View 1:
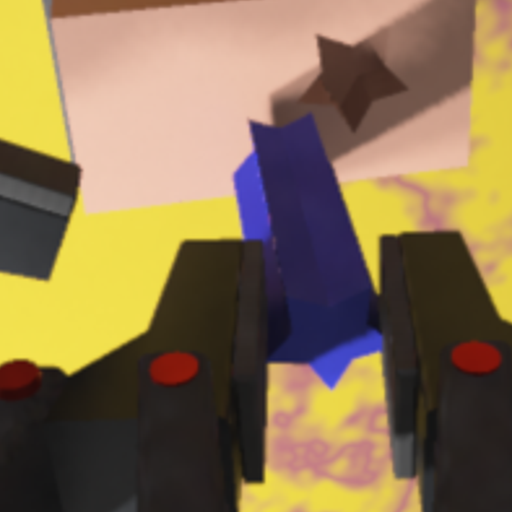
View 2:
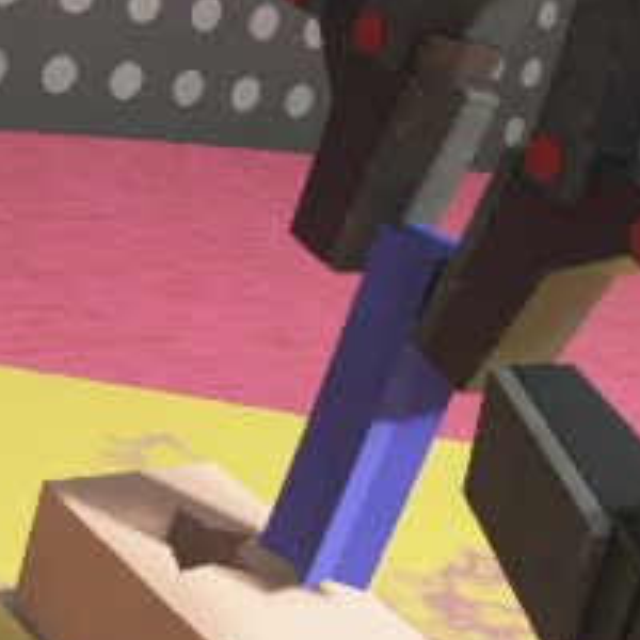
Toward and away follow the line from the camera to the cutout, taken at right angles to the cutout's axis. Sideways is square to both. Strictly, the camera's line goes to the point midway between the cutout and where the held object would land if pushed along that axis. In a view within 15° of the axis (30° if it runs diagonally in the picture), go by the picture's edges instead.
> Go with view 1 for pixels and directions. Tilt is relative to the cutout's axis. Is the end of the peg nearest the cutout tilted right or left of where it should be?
right
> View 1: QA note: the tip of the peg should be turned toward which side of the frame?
Left
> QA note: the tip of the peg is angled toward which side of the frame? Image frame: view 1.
Right
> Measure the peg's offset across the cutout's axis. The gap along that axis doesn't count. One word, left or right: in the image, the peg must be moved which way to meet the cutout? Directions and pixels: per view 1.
right
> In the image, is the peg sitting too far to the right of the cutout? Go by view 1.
No
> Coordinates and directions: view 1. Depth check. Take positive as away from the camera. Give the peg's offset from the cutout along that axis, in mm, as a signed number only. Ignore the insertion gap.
+5
